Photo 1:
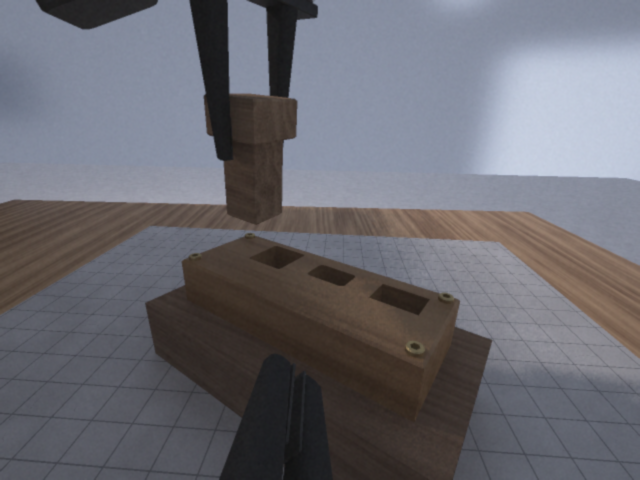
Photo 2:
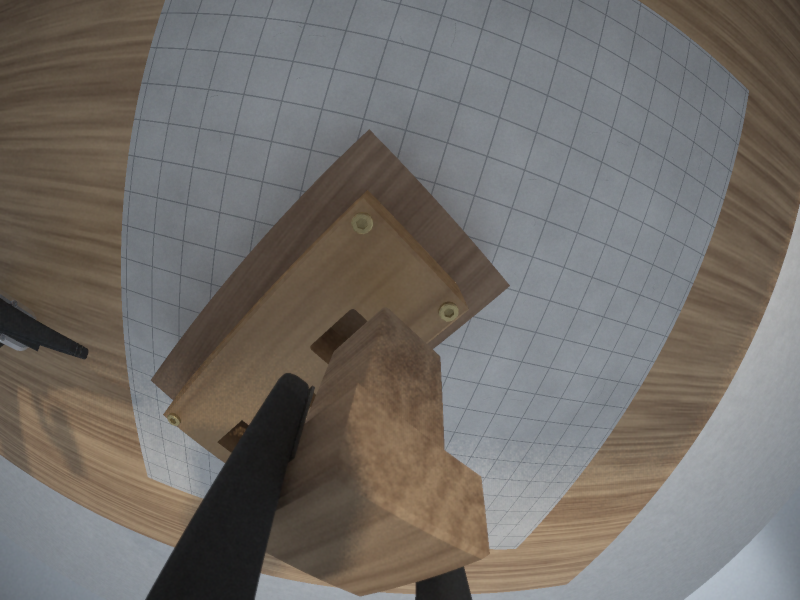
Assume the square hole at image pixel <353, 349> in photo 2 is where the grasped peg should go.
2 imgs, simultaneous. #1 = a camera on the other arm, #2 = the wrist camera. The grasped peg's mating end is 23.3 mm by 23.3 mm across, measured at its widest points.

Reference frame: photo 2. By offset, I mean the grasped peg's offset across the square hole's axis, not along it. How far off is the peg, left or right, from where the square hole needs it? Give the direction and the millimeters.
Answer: 11 mm right
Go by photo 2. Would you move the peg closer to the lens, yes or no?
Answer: No
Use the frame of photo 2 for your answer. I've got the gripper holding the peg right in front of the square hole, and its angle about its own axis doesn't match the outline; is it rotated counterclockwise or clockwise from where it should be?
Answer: It's rotated 2° counterclockwise from where it should be.
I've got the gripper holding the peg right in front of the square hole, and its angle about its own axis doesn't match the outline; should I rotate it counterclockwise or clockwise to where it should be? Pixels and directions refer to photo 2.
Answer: Rotate it 2° clockwise.
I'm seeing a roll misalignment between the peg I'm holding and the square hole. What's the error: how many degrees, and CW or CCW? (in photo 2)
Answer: 2° CCW
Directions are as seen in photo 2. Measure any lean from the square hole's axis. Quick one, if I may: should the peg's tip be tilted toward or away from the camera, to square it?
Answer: Away
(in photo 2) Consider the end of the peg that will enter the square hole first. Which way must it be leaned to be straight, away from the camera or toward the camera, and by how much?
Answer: Away from the camera, 2°
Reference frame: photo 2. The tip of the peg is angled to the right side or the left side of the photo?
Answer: It is angled to the right side.
